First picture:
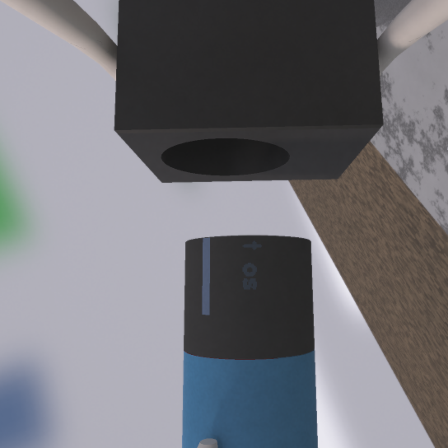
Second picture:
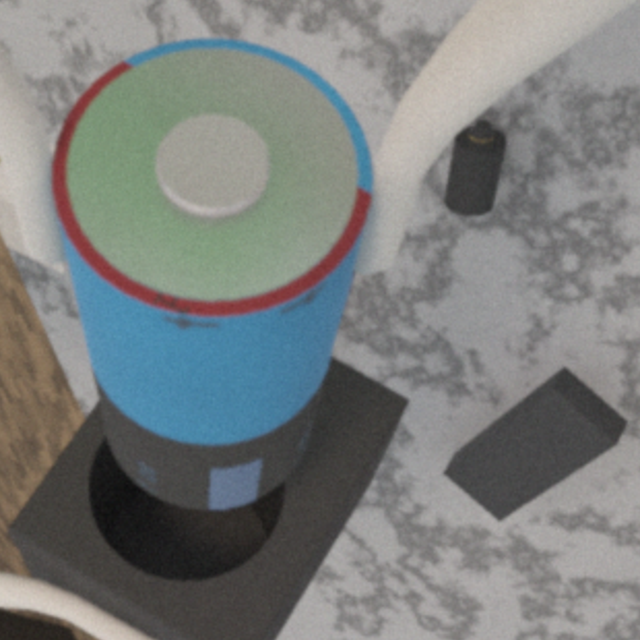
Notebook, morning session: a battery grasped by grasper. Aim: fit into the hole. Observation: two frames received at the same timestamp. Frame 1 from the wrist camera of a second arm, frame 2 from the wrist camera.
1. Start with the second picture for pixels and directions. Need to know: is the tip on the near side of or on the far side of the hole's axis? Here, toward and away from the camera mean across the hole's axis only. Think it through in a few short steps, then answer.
The second picture: tip at (208, 411), hole at (186, 486)
The first picture: tip at (248, 241), hole at (225, 159)
Let g be the gap along the axis, d the offset away from the second picture's camera, and s the offset to the right in the second picture
s ≈ 3.5 mm
In the second picture it looks 11.7 mm out along the axis: 0.34 g + 0.94 d - 0.03 s = 11.7
In the first picture it looks 21.5 mm out along the axis: 0.96 g - 0.16 d + 0.23 s = 21.5
Solving: g = 22.3 mm, d = 4.5 mm
=> Far side
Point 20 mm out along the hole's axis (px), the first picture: (226, 232)
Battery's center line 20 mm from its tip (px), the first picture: (248, 318)
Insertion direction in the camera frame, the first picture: [-0.02, -0.99, 0.17]
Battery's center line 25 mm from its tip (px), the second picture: (209, 336)
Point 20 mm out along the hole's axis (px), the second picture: (185, 442)
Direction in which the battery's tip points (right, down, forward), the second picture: [-0.02, 0.27, 0.96]
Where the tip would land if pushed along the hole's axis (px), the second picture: (206, 462)
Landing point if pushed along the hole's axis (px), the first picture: (246, 160)
